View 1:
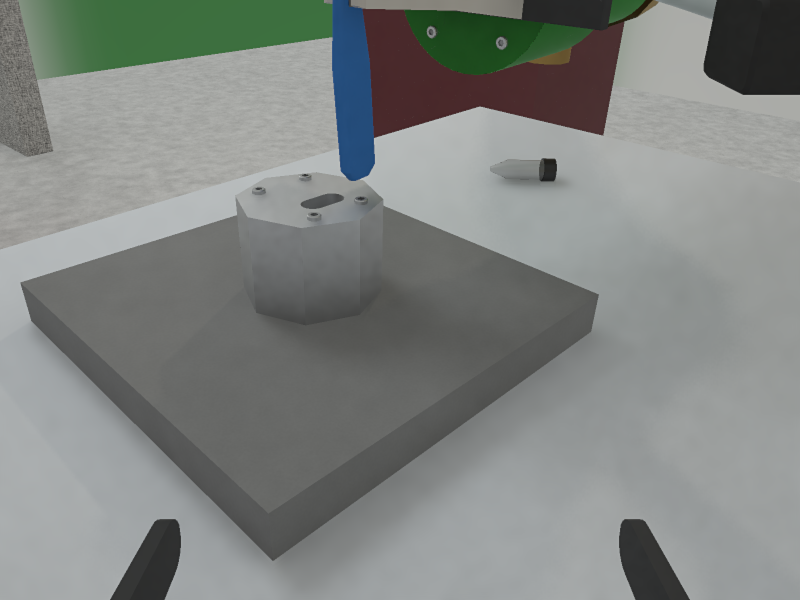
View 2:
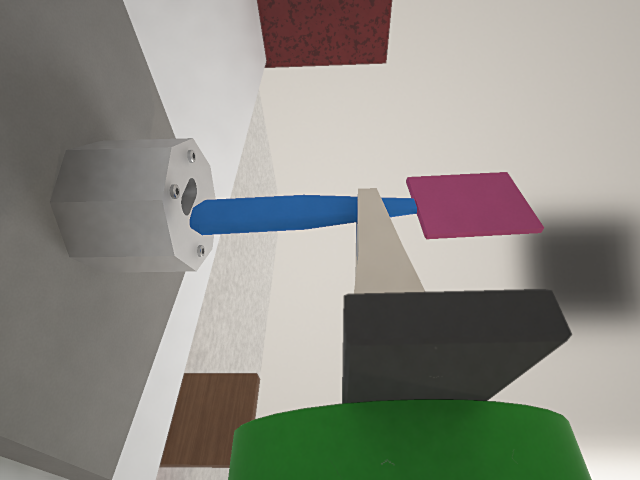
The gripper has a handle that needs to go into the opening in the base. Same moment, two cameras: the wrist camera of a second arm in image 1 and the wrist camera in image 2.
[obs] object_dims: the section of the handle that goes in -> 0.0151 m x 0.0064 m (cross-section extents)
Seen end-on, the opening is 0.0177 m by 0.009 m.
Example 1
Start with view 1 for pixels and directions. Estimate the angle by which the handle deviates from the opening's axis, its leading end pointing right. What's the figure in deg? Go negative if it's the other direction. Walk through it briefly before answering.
Leading end at [358, 176]
50 mm back along its center line: [349, 33]
If it were straight, that would be at [358, 32]
The difference has a component of 10.0 px left
At about 3.05 px/mm, that's 10.0 / 3.05 = 3.3 mm
Its rear end leans asin(3.3 / 50) = 4° that way, so its leading end points right
Answer: +4

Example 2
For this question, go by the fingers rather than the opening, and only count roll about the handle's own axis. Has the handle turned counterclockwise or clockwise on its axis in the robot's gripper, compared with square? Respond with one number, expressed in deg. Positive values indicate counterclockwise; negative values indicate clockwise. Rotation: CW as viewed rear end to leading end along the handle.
-4

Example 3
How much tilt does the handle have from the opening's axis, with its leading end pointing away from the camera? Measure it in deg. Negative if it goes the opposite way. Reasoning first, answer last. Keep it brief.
Leading end at [358, 176]
50 mm back along its center line: [349, 33]
If it were straight, that would be at [358, 32]
The difference has a component of 0.8 px closer to the camera
At about 0.51 px/mm, that's 0.8 / 0.51 = 1.6 mm
Its rear end leans asin(1.6 / 50) = 2° that way, so its leading end points farther from the camera
Answer: +2

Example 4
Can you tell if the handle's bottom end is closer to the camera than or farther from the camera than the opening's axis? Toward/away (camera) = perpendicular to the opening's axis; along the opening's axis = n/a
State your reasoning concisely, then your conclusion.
View 1: leading end at [358, 176], opening at [322, 201]
View 2: leading end at [192, 217], opening at [189, 196]
Let g be the gap along the axis, d the offset away from view 1's camera, and s the offset to the right in view 1
s ≈ 13.2 mm
In view 1 it looks 8.6 mm out along the axis: 0.93 g + 0.38 d - 0.01 s = 8.6
In view 2 it looks 7.5 mm across the axis (down is positive): 1.0 d - 0.03 s = 7.5
Solving: g = 6.2 mm, d = 7.9 mm
Answer: farther

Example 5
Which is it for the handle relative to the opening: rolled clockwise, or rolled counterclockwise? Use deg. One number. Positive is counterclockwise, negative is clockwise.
+1
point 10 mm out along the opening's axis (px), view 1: [321, 174]
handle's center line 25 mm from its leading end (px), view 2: [263, 214]
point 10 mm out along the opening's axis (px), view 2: [214, 195]
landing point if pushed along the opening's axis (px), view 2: [175, 218]
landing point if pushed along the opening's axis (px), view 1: [358, 192]

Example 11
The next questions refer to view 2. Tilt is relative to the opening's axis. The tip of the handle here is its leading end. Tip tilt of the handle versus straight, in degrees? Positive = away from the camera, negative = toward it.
-4°

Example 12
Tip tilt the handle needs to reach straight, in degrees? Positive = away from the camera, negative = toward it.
+4°
